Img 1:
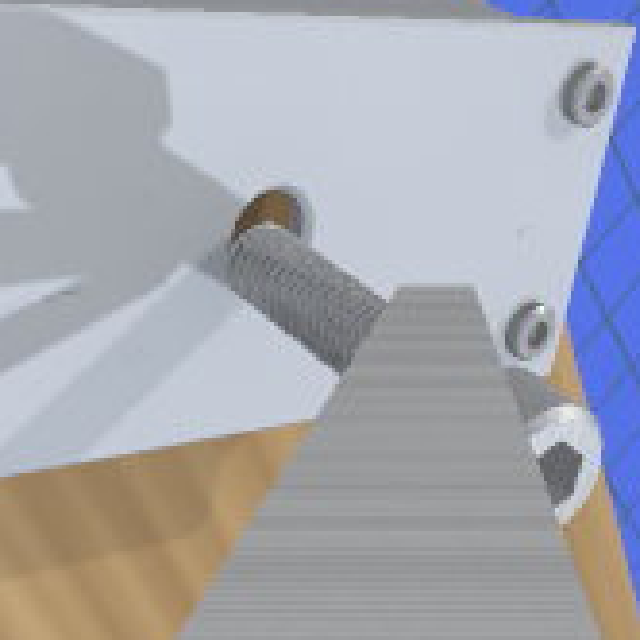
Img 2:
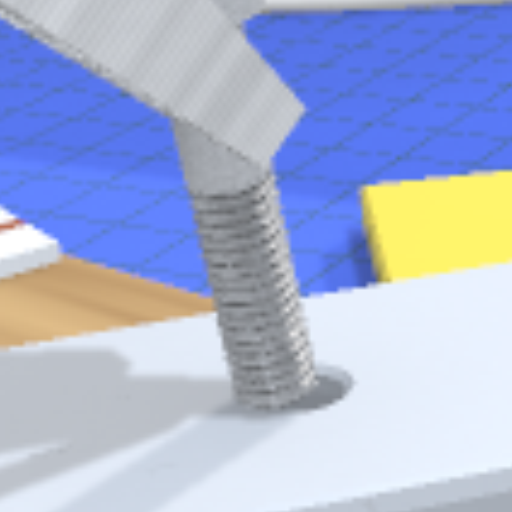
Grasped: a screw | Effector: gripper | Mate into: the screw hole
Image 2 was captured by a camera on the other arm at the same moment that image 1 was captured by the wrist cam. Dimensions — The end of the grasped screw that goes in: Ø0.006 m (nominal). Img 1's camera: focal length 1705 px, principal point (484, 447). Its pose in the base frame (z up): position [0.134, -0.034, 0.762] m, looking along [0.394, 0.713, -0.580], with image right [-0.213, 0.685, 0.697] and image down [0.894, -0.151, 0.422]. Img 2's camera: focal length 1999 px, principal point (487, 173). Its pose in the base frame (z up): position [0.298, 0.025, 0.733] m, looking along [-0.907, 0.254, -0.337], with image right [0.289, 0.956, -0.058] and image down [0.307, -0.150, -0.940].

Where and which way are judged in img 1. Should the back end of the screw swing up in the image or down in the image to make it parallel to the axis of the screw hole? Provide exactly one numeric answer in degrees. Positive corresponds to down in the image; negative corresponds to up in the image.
-5

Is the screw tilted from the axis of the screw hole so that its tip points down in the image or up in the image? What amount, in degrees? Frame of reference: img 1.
5° up

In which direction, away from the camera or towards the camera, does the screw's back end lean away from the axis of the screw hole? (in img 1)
Towards

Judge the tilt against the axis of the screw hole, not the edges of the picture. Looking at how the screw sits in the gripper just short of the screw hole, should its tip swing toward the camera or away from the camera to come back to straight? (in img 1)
Its tip should swing 5° toward the camera.

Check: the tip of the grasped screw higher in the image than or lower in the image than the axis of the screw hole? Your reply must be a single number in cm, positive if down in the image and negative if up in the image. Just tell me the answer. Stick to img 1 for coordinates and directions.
0.2
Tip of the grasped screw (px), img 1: (258, 259)
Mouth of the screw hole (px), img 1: (272, 236)
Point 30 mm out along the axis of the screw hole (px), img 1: (573, 405)
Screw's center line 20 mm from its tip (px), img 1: (422, 383)
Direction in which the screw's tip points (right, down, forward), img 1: [-0.61, -0.47, 0.64]
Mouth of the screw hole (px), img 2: (298, 387)
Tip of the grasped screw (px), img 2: (276, 388)
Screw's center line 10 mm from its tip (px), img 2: (247, 257)
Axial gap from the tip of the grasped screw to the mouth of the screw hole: 0.1 cm
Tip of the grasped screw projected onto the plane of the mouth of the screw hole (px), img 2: (277, 399)
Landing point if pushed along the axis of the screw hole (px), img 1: (251, 254)

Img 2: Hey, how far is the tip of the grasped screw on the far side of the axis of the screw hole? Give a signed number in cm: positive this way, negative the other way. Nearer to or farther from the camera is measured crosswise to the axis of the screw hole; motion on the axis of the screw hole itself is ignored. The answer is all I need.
-0.2

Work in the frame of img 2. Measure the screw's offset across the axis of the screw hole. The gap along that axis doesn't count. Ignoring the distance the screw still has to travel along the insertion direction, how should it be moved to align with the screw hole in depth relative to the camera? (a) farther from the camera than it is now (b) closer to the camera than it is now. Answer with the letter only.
a
